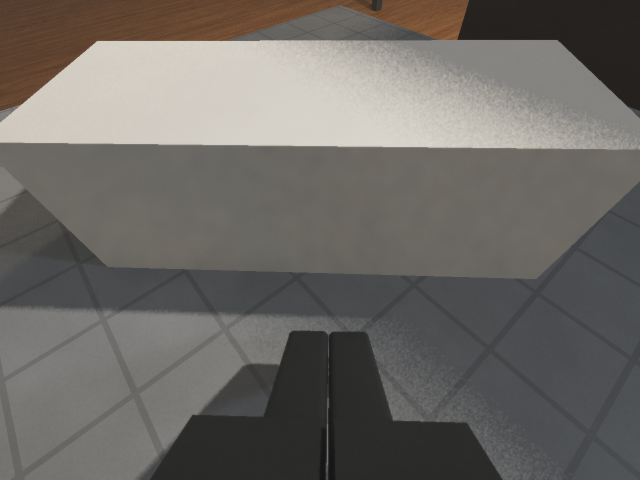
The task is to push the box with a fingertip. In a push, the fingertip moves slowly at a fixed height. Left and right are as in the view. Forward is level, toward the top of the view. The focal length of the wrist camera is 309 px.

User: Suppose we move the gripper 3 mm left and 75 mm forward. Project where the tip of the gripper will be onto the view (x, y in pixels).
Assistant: (319, 186)

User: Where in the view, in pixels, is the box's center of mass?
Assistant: (317, 160)

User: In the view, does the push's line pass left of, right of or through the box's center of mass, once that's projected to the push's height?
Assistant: Through it

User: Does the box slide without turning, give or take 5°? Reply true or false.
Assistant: true

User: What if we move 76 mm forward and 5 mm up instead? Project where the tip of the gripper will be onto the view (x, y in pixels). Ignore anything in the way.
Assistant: (324, 177)
